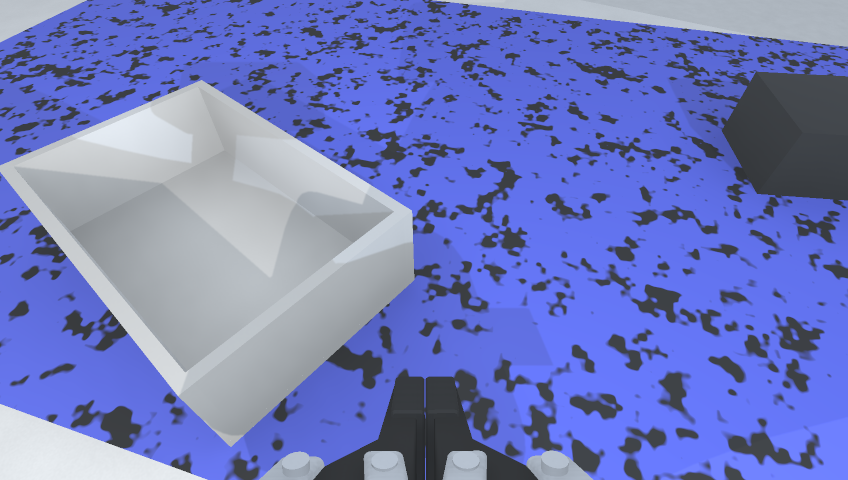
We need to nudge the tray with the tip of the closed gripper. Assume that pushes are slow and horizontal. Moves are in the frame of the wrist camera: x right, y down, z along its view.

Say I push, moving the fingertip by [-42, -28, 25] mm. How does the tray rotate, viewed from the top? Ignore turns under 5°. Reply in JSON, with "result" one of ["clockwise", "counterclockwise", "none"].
{"result": "none"}

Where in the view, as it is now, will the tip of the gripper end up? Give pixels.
[288, 294]

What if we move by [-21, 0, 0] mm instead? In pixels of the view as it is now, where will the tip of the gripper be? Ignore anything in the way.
[338, 420]

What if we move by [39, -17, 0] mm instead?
[581, 353]

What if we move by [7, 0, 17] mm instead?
[449, 396]

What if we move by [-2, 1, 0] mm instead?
[417, 424]
